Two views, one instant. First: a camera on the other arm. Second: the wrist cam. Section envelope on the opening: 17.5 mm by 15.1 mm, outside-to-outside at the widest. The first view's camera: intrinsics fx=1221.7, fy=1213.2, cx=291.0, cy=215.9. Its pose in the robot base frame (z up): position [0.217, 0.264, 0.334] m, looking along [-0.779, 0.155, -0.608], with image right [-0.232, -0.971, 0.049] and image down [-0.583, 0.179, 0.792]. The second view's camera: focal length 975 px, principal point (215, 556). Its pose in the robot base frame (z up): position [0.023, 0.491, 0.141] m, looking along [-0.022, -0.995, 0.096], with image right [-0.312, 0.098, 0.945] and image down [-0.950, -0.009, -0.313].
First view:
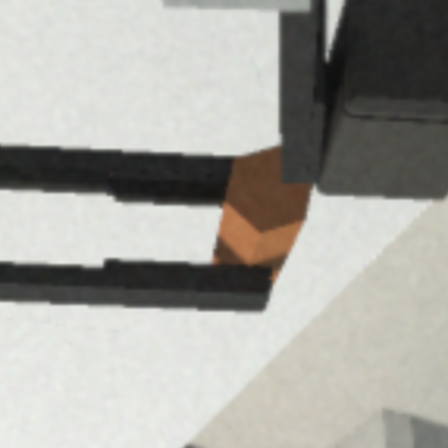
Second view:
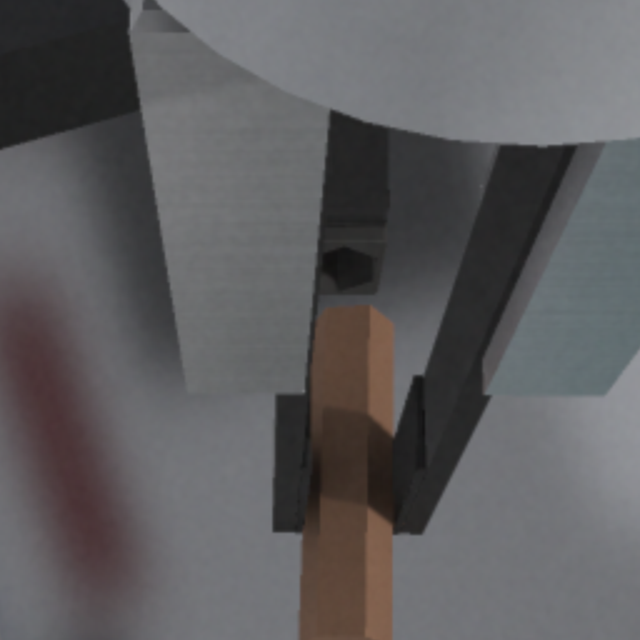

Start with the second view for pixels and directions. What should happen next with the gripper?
Twist the gripped peg 20.0° counterclockwise, as seen from its back end. Move the gripped peg 2.0 mm left and 15.7 mm to the far side. Then slide it straight in.
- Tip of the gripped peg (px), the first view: (270, 188)
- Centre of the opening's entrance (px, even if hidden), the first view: (381, 143)
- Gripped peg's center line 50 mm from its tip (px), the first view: (247, 253)
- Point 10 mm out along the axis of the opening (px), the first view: (371, 164)
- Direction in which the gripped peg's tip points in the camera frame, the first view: [0.11, -0.26, -0.96]
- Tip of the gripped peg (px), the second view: (351, 326)
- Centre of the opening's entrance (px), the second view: (341, 269)
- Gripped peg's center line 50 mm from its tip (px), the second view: (346, 563)
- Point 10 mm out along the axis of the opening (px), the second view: (341, 309)
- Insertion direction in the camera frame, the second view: [0.03, -0.95, 0.30]
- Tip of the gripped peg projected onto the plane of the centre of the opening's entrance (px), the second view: (349, 225)
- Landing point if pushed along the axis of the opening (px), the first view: (281, 141)
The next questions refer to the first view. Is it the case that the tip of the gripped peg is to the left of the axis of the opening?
Yes
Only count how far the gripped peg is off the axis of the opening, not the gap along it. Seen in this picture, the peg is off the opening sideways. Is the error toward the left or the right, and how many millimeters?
Toward the left, 14.9 mm
